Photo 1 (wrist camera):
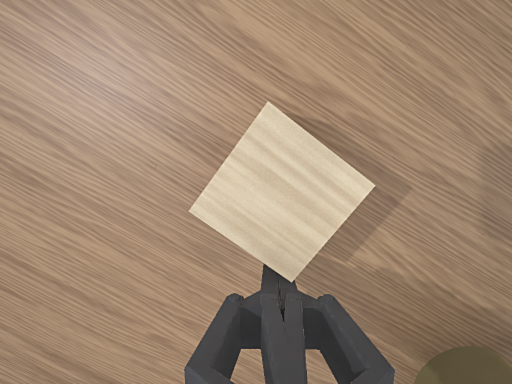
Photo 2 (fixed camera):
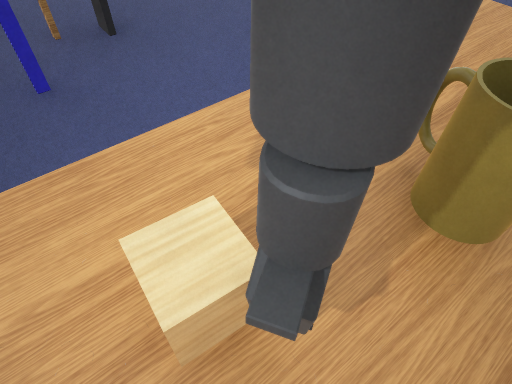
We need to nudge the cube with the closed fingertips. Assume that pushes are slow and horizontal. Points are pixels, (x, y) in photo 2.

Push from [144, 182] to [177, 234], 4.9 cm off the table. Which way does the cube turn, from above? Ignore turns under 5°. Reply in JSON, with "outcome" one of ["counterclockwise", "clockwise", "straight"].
{"outcome": "straight"}

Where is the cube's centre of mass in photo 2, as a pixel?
[197, 279]
